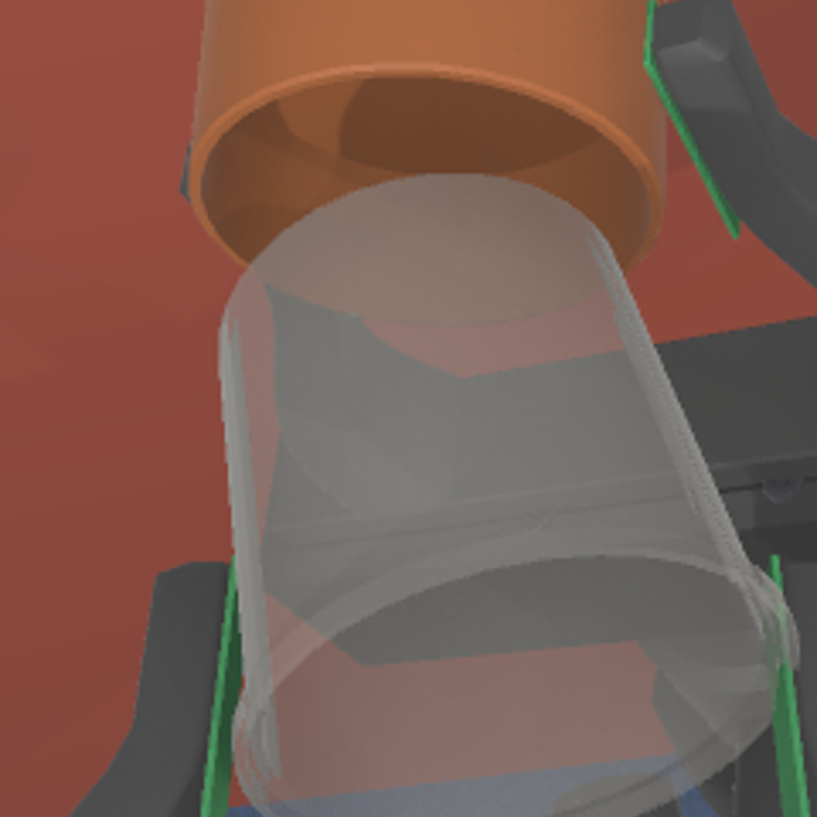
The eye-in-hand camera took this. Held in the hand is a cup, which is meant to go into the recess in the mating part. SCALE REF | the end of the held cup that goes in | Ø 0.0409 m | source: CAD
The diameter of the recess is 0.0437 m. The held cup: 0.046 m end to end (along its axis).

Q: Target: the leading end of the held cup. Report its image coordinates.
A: (424, 336)

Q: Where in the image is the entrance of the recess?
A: (426, 215)

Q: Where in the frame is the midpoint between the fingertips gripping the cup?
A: (504, 581)

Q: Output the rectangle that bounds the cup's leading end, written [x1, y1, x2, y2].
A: [219, 173, 622, 470]

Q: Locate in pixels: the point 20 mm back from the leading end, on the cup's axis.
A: (462, 490)

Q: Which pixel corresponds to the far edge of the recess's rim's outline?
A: (420, 321)

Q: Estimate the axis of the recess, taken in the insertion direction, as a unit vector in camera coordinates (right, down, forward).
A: [0.05, -0.96, 0.29]

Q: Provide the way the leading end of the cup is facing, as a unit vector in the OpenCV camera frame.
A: [-0.20, -0.82, 0.53]

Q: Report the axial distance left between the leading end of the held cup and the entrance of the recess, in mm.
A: 9.6 mm

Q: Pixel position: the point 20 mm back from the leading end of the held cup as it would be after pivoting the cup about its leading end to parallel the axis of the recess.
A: (412, 523)

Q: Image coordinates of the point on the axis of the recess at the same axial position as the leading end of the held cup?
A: (420, 303)

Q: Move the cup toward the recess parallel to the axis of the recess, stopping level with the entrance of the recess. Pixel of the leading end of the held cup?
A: (429, 251)

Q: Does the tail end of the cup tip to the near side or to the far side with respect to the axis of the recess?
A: near side

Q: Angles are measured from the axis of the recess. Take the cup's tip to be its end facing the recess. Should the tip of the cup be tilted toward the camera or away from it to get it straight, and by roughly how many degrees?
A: Toward the camera, 17°

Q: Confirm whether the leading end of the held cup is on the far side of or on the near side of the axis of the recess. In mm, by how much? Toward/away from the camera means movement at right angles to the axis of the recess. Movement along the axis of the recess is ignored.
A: far side, 6.8 mm

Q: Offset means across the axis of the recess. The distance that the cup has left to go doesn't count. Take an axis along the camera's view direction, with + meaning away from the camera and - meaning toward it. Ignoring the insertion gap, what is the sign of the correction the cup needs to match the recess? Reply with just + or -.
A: -
